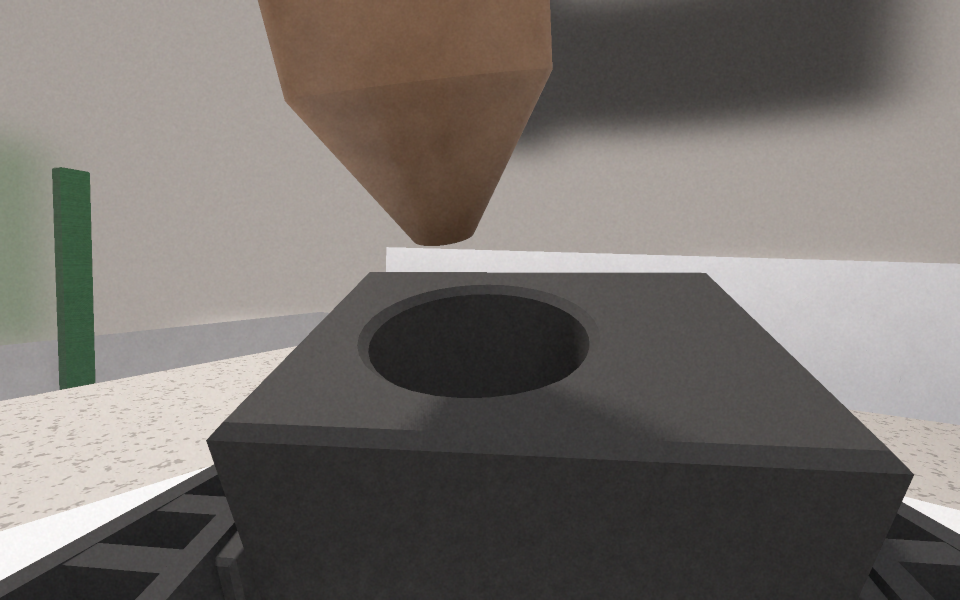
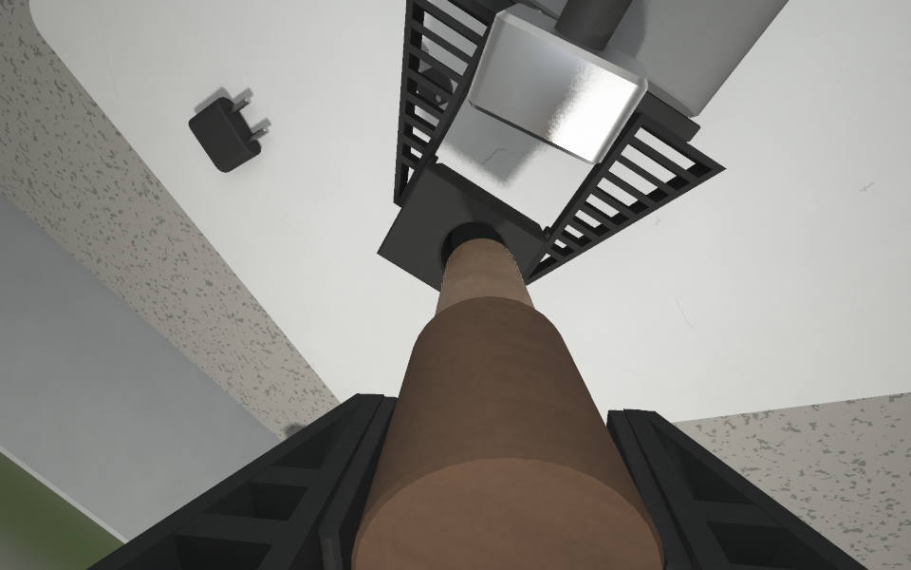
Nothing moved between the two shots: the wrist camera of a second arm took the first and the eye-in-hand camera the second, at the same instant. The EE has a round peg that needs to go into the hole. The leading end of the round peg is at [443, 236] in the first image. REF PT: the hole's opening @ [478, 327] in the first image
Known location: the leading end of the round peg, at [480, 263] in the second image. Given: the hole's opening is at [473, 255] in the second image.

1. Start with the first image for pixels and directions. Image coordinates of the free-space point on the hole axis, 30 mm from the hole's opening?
[465, 22]
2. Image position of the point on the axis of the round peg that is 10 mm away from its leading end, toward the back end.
[428, 132]
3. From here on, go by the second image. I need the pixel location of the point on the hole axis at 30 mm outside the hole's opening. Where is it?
[466, 277]
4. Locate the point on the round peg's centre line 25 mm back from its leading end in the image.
[482, 284]
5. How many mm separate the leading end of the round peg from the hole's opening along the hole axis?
11.2 mm
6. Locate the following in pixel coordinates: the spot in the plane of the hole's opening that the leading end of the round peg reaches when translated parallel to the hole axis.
[482, 256]
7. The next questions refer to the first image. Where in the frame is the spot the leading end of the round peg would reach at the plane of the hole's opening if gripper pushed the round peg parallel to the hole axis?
[450, 333]
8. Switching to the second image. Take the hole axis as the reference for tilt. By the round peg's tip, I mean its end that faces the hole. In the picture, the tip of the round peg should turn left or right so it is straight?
right
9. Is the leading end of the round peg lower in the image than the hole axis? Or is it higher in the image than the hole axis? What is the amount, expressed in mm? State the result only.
0.2 mm lower
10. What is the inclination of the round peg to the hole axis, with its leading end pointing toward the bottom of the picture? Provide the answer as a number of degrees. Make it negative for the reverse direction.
0
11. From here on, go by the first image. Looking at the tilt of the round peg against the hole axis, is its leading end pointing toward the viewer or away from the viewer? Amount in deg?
1° away
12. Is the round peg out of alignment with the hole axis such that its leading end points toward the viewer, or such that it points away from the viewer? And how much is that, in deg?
1° away
